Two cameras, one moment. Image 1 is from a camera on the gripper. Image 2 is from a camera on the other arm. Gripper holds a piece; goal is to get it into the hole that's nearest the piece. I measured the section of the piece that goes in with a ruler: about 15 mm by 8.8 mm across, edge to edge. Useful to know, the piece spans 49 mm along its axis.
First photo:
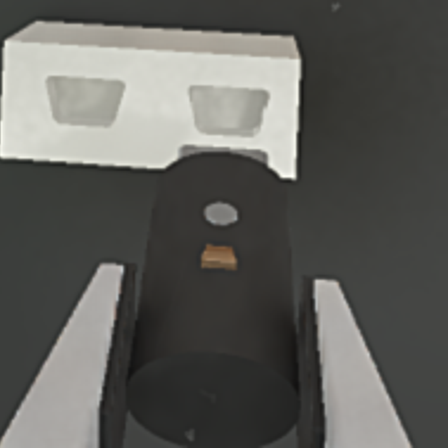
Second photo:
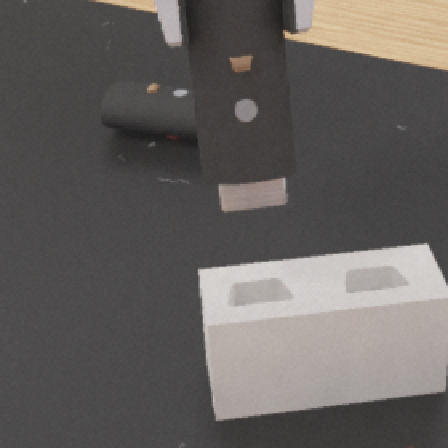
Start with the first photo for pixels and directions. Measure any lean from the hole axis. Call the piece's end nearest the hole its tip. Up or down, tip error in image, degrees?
Up 18°

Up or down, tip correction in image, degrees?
Down 18°

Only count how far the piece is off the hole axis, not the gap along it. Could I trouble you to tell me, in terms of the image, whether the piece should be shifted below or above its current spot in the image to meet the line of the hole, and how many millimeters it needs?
Above, 5 mm

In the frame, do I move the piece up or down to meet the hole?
up
